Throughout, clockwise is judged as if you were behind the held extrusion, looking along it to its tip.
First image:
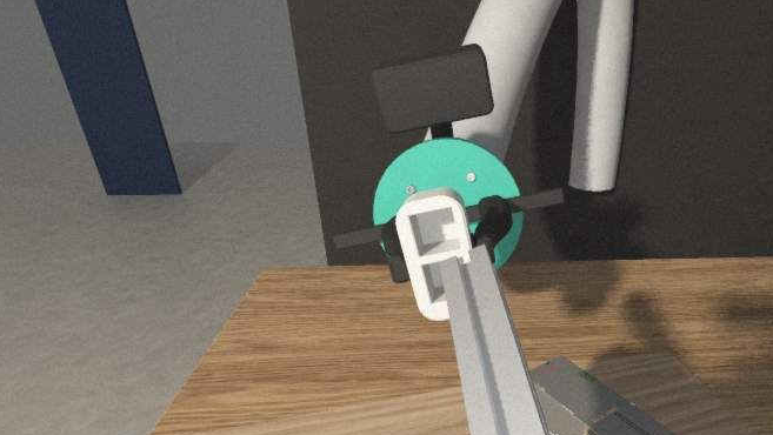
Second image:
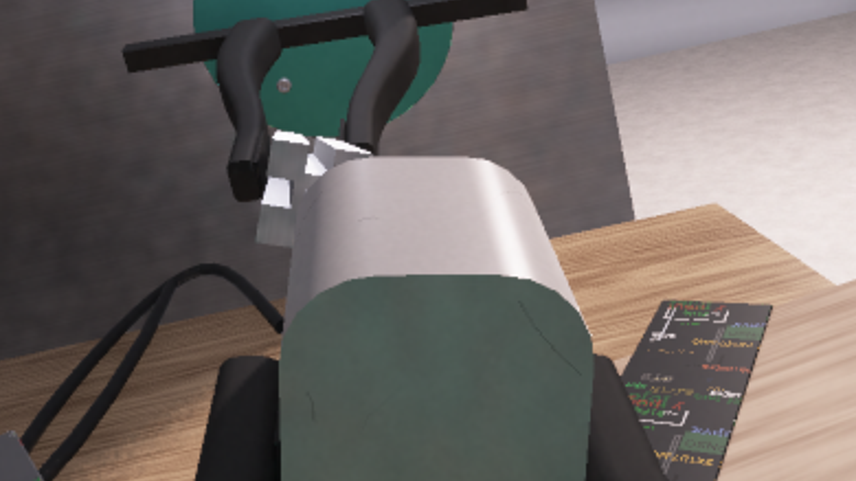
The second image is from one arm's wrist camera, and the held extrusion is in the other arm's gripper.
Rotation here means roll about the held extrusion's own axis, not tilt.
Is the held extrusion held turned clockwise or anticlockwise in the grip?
anticlockwise
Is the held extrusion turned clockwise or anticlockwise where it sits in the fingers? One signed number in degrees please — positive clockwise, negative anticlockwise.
-18
